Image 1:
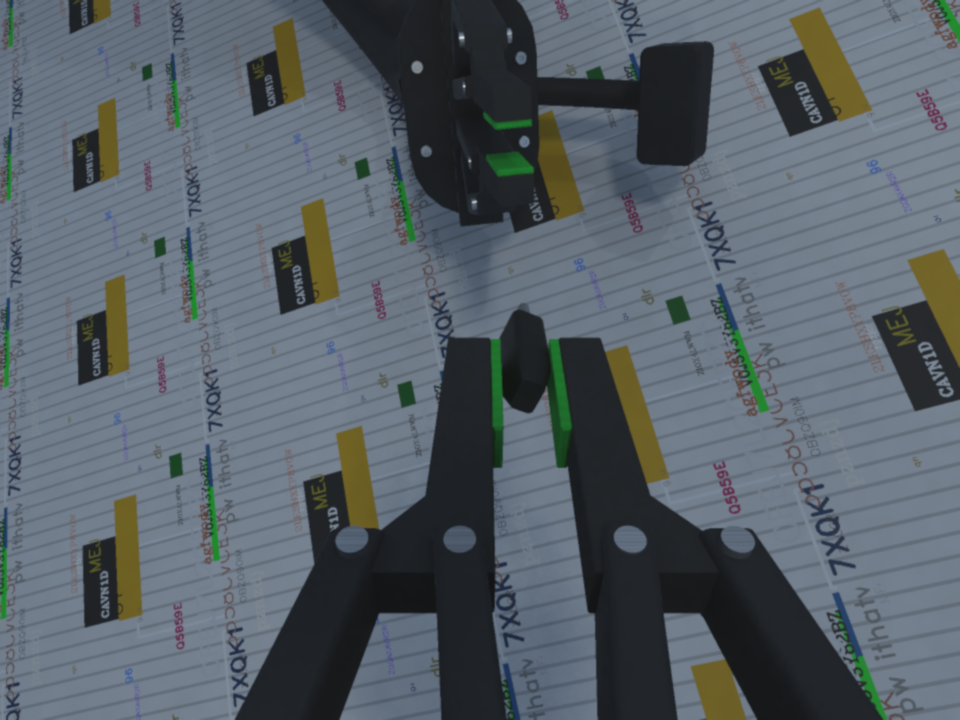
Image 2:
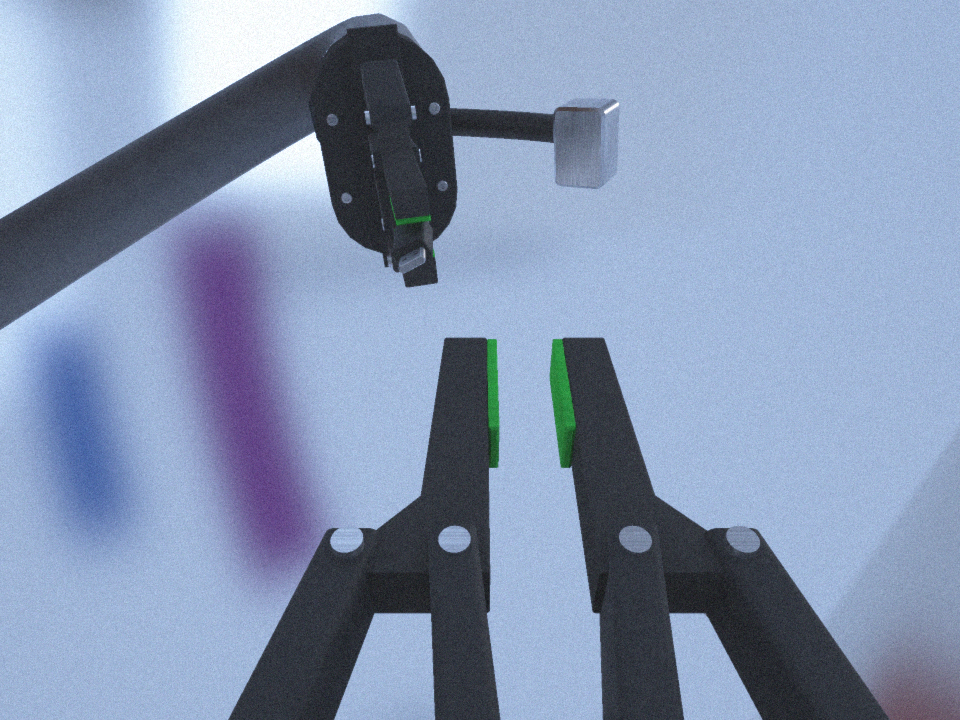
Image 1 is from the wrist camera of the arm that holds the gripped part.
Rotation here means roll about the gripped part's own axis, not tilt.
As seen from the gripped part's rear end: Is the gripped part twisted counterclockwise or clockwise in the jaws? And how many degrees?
clockwise, 23 degrees
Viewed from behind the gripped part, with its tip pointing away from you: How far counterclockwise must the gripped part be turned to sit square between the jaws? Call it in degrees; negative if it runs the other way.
23
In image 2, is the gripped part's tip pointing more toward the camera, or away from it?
toward
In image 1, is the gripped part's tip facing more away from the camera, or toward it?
away
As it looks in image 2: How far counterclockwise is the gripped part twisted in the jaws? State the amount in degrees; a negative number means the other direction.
23
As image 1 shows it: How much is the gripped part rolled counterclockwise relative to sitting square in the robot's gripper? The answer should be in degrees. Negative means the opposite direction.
-23
